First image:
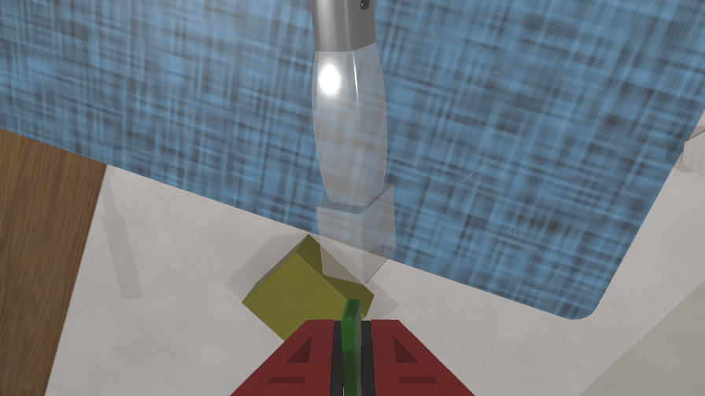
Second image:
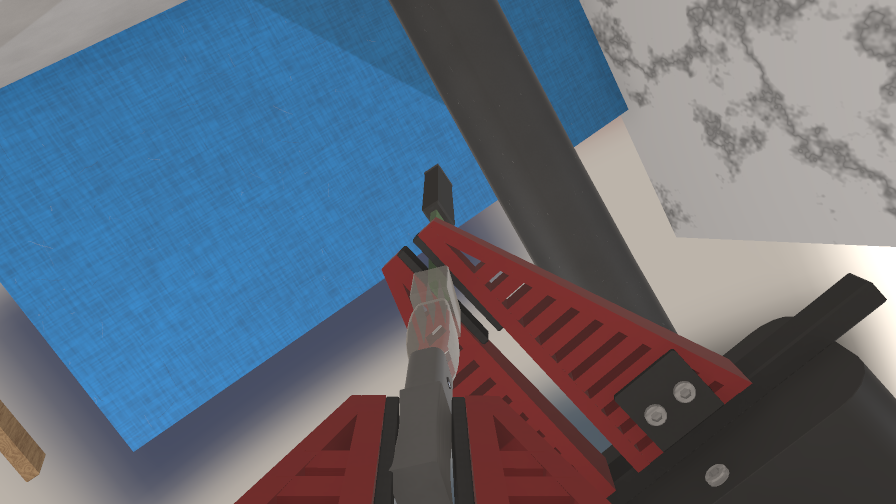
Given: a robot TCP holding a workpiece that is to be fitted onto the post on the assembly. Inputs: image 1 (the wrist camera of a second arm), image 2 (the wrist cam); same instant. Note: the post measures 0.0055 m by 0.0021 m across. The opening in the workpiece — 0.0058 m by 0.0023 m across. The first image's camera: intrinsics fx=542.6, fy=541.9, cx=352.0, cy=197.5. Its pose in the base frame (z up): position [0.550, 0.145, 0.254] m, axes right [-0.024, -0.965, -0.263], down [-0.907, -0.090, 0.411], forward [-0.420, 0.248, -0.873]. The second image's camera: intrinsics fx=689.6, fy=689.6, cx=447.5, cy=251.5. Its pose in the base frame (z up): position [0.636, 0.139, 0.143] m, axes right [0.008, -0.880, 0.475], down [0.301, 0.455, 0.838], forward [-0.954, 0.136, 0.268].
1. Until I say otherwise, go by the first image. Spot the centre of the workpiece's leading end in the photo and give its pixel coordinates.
(360, 262)

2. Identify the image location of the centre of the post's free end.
(350, 307)

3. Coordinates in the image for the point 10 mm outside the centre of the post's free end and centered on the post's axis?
(348, 251)

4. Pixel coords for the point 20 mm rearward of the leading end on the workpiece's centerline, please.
(351, 136)

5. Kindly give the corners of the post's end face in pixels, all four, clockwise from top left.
(350, 298), (356, 299), (351, 317), (344, 316)

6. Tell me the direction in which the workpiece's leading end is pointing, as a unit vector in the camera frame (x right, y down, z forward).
[0.06, 0.90, 0.43]

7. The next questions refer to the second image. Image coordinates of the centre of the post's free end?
(439, 293)

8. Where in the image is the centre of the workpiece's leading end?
(437, 292)

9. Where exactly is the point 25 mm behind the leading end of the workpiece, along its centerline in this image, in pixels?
(432, 350)

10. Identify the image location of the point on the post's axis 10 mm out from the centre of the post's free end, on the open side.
(439, 311)

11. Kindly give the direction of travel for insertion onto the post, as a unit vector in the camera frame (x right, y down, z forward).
[-0.01, -0.31, 0.95]

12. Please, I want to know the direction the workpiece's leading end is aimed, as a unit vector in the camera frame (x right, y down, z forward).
[0.02, -0.33, 0.94]

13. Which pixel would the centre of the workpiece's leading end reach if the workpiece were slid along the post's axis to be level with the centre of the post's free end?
(437, 280)

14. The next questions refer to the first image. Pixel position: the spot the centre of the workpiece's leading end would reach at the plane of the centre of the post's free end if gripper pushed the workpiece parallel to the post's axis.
(361, 298)

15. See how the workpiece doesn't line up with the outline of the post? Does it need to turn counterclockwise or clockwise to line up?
counterclockwise

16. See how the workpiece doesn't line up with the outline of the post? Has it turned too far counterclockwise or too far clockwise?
clockwise

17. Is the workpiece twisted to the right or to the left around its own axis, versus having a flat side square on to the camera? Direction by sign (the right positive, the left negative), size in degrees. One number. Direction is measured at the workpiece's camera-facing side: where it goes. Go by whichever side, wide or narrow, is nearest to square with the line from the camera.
-30

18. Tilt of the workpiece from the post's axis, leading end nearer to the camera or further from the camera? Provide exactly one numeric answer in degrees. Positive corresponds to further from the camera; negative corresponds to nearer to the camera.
0

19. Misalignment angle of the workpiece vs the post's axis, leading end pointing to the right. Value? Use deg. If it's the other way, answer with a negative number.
+2

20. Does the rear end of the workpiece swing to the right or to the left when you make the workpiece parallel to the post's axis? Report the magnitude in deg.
Right, 2°

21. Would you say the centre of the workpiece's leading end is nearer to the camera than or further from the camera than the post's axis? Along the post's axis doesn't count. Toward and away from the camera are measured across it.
Further

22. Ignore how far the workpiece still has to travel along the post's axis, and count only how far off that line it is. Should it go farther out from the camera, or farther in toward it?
Farther in toward the camera, 2.2 mm.

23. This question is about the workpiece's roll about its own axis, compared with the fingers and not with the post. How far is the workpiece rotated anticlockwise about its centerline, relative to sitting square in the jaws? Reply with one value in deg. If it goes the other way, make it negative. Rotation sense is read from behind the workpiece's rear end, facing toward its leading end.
+16

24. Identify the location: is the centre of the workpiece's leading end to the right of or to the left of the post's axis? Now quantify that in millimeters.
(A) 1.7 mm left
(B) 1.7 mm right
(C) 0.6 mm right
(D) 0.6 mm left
B
